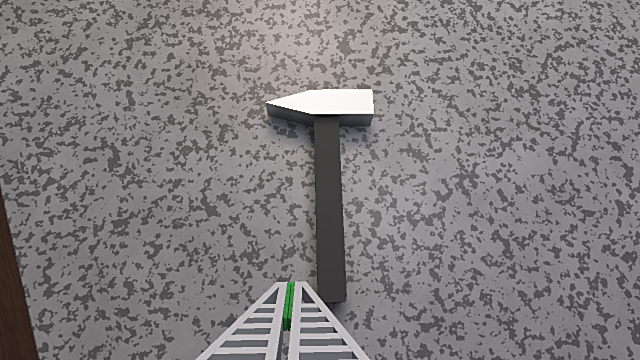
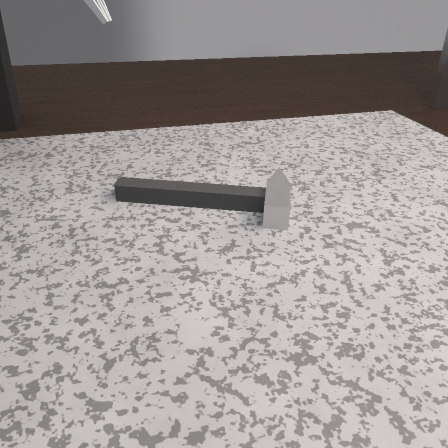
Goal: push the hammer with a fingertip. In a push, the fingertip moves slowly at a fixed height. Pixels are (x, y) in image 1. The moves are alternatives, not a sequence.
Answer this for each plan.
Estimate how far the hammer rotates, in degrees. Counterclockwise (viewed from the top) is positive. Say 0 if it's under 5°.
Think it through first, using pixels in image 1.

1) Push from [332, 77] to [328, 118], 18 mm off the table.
Center of mass: [329, 117]
Looking along the push, its line passes 1 mm right of the center of mass.
That leaves almost no lever to turn it.
Answer: 0

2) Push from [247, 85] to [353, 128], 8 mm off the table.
Center of mass: [329, 117]
Looking along the push, its line passes 1 mm left of the center of mass.
The fingertip meets that side 48° from head-on, so it slides along it, and the force ends up right of the center of mass.
That turns it counterclockwise.
Answer: 36

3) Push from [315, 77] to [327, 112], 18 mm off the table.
Center of mass: [329, 117]
Looking along the push, its line passes 1 mm right of the center of mass.
That leaves almost no lever to turn it.
Answer: 0
